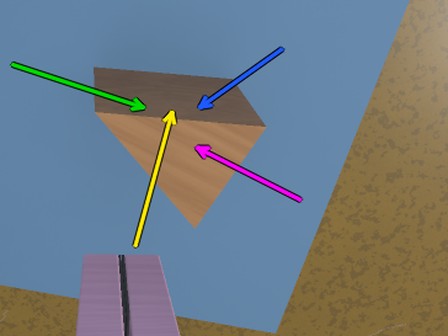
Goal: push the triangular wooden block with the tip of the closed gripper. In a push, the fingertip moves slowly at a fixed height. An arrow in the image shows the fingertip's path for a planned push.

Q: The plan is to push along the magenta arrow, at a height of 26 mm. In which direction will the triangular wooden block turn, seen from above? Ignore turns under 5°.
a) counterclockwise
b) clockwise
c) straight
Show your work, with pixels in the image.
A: The push goes from (300, 199) to (197, 147).
In the image, it goes mostly left.
The center of mass is at (175, 128). Projected to the push's height, it's at (178, 137).
The push's line passes through the center of mass.
Pushing left, through the center of mass, slides it with almost no turn.
Answer: c
